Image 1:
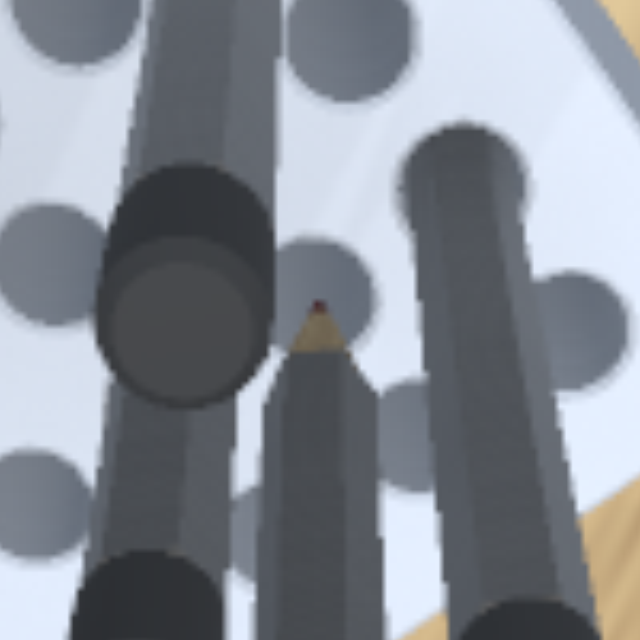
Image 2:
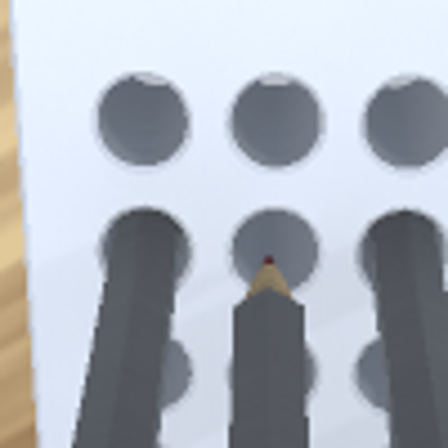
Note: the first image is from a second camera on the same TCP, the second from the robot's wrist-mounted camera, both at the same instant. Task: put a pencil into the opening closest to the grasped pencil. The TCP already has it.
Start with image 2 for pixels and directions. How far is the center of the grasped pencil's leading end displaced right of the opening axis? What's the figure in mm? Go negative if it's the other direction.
-1
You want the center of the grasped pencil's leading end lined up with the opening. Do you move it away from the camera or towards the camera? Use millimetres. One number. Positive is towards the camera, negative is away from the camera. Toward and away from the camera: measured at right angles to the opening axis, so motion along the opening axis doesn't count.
0
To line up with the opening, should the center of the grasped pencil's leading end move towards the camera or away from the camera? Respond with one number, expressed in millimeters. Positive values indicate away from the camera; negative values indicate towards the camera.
0
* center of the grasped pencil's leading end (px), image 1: (319, 305)
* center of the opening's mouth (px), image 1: (312, 302)
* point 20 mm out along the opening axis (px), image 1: (312, 391)
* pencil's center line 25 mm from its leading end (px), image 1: (319, 419)
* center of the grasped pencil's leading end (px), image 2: (268, 259)
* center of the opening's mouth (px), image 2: (274, 254)
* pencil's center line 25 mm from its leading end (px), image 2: (268, 339)
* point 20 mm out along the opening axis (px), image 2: (274, 316)
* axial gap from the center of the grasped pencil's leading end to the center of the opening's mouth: 2 mm
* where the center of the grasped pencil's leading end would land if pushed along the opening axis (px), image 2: (268, 254)
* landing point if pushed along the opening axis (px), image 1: (319, 297)
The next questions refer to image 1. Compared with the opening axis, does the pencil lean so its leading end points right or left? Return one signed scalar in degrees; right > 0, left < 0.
0.2
